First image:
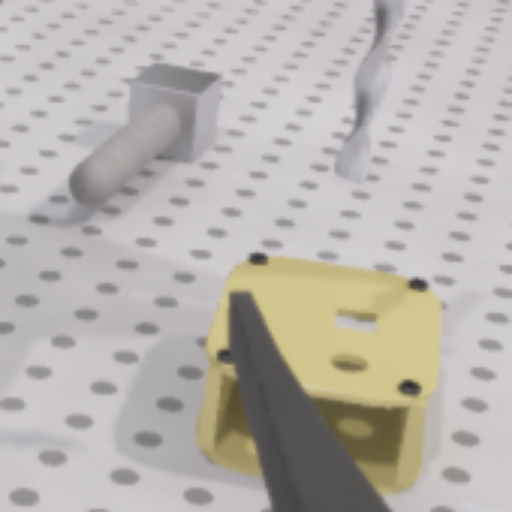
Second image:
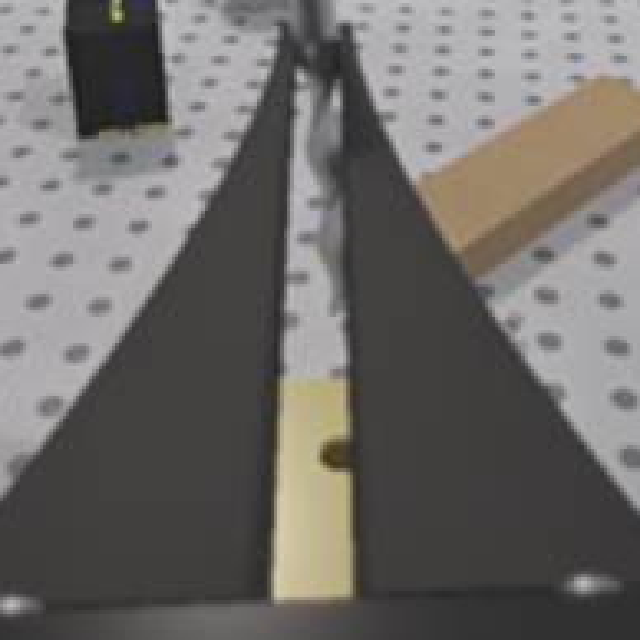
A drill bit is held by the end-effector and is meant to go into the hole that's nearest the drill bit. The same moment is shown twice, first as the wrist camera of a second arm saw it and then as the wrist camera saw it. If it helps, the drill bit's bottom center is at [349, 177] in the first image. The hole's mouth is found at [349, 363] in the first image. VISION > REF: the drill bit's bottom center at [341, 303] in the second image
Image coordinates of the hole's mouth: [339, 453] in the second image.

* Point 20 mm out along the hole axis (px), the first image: [363, 274]
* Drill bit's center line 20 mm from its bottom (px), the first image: [372, 77]
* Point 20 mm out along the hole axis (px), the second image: [337, 370]
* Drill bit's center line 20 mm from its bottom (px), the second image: [330, 195]
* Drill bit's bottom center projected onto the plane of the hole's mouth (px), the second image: [344, 481]
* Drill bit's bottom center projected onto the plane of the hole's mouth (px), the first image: [320, 360]
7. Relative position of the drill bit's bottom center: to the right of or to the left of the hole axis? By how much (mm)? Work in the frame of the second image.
1 mm right
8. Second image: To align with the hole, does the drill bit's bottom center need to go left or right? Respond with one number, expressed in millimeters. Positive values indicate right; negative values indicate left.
-1
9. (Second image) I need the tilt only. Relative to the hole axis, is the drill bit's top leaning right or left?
Left
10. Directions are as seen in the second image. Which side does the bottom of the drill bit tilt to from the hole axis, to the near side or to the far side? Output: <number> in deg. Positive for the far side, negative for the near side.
-4
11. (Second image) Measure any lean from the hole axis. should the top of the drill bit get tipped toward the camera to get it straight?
yes
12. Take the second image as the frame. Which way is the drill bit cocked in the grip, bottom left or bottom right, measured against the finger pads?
Right
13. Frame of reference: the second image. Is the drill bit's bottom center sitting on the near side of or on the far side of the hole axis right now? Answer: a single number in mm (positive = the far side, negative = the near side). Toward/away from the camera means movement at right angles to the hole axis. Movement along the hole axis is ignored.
-6
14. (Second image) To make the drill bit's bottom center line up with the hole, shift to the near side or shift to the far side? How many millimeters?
6 mm to the far side
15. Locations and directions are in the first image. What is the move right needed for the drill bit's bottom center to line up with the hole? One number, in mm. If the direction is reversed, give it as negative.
6
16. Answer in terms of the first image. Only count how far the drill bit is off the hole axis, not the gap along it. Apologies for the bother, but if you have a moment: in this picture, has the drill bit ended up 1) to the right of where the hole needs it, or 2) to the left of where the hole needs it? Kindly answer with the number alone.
2
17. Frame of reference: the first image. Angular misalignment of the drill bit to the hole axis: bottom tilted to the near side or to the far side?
Near side
